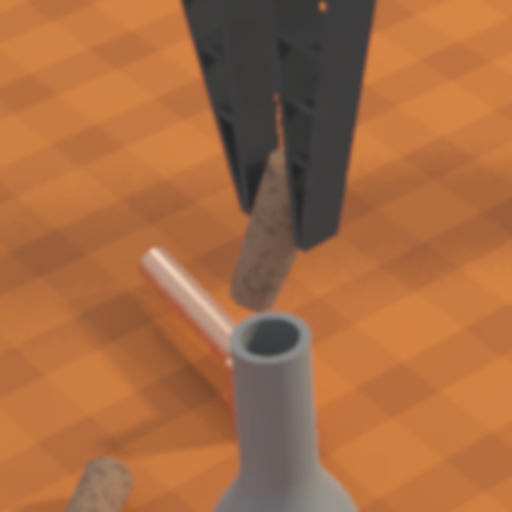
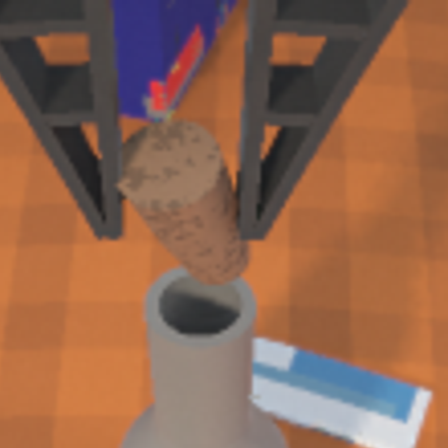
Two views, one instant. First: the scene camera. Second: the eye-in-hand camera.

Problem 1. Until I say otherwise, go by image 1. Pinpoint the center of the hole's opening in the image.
[270, 337]
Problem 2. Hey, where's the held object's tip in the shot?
[251, 297]
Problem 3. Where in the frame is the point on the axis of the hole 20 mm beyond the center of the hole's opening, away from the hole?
[265, 265]
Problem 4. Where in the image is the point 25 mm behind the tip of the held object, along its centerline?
[285, 205]
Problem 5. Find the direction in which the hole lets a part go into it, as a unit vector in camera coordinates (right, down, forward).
[0.00, 0.86, 0.51]
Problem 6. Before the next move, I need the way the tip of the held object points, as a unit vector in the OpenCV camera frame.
[-0.35, 0.85, 0.40]
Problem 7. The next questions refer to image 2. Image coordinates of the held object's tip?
[217, 254]
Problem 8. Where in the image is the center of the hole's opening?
[200, 304]
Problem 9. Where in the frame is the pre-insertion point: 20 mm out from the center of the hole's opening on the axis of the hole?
[197, 228]
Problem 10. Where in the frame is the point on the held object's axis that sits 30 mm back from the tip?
[176, 179]
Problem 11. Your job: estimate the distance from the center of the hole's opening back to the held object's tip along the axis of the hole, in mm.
10.8 mm
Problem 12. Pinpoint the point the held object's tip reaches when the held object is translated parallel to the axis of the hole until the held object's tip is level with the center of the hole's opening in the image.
[217, 294]
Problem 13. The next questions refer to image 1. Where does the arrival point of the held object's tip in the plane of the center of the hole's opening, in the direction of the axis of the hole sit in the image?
[254, 335]
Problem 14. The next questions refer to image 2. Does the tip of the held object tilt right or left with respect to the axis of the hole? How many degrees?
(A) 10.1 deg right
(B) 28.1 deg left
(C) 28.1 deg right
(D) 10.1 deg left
A
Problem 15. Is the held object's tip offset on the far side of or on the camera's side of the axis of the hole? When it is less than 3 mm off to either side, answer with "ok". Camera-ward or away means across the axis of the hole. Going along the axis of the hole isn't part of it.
ok
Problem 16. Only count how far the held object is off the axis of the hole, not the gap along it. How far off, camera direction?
2.2 mm too far from the camera.
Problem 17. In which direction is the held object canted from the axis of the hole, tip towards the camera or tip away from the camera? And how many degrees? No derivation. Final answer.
Away, 18.3 deg
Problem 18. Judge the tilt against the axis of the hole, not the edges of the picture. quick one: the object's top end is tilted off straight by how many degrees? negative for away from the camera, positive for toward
+18.3°
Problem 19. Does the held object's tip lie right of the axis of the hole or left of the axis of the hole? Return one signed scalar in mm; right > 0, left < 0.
2.8
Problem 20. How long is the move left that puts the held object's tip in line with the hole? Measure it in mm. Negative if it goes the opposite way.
2.8
